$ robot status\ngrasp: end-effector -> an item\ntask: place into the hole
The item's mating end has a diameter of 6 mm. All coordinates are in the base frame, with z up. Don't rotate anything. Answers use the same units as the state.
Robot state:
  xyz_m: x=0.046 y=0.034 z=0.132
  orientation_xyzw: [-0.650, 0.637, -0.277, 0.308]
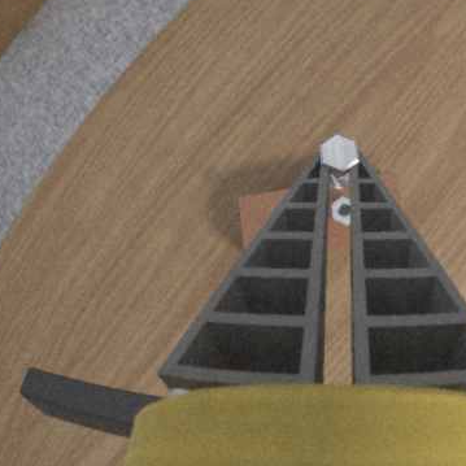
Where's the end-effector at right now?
x=0.046 y=0.034 z=0.132
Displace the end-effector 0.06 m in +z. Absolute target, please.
x=0.046 y=0.034 z=0.192
